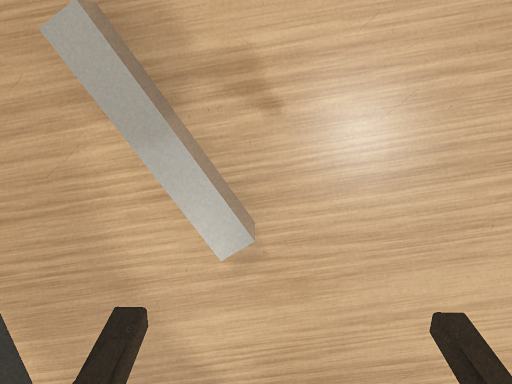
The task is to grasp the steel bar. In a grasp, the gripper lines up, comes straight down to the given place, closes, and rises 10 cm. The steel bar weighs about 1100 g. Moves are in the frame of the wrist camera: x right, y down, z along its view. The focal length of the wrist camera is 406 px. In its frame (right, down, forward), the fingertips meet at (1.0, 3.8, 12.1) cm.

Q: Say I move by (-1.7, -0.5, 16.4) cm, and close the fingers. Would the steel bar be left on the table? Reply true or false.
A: true

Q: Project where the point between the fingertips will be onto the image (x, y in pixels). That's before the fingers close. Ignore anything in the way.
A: (245, 239)

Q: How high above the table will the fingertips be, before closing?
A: 1.1 cm

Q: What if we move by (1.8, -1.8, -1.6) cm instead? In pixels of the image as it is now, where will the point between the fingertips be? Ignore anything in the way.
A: (365, 271)

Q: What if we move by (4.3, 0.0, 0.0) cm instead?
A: (434, 321)
